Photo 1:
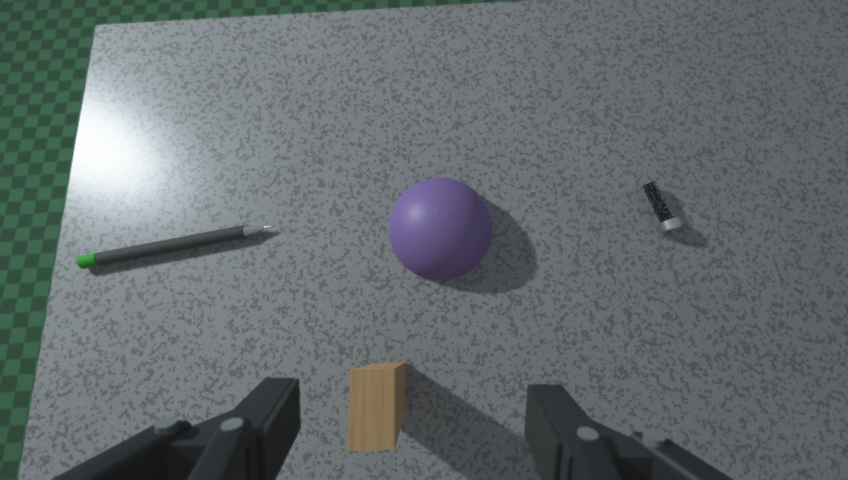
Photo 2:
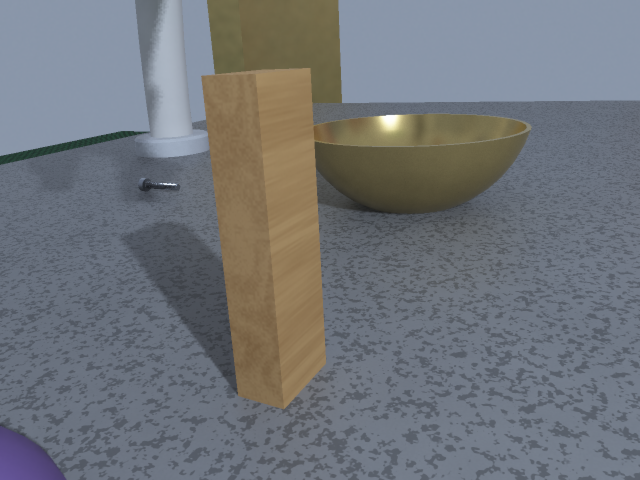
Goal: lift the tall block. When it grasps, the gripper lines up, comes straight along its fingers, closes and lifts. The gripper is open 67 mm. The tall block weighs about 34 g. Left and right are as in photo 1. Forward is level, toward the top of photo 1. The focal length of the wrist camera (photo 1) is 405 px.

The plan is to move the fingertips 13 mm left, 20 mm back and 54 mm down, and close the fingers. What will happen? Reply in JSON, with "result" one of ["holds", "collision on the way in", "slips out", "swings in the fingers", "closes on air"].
{"result": "holds"}

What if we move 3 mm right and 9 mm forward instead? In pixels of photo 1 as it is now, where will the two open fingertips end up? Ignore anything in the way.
[311, 370] and [531, 376]

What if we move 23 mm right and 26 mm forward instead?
[380, 316] and [593, 321]

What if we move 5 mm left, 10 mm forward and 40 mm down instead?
[319, 362] and [486, 367]

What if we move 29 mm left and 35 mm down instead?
[252, 391] and [427, 396]

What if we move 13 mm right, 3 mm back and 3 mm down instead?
[347, 411] and [567, 416]

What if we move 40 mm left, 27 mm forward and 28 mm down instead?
[222, 318] and [398, 322]

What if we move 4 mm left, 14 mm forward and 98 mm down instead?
[347, 352] and [471, 355]

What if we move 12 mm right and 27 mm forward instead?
[345, 312] and [557, 317]
